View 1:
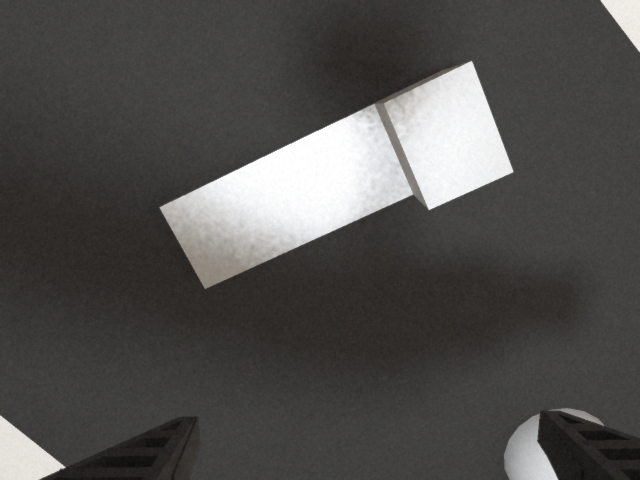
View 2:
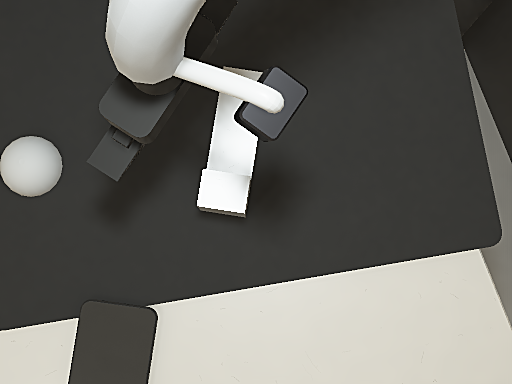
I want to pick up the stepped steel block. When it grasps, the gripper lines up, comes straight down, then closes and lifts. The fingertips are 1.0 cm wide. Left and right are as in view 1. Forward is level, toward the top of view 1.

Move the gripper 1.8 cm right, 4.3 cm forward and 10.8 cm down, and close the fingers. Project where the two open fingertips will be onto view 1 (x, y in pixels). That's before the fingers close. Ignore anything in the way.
(289, 204) and (491, 200)

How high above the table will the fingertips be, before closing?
1.7 cm

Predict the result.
A finger catches its edge, and pushes it aside.

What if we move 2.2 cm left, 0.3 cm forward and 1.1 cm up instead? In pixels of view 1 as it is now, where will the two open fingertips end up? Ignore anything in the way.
(104, 447) and (470, 441)

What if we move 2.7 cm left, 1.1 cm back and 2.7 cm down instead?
(139, 409) and (418, 404)

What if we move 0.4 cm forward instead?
(198, 417) and (540, 411)

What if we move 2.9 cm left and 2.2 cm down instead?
(126, 387) and (418, 382)

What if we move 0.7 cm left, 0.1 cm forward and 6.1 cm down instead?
(220, 333) and (457, 328)

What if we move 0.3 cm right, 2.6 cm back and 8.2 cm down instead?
(254, 368) and (464, 364)

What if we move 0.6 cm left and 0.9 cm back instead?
(180, 458) and (513, 453)
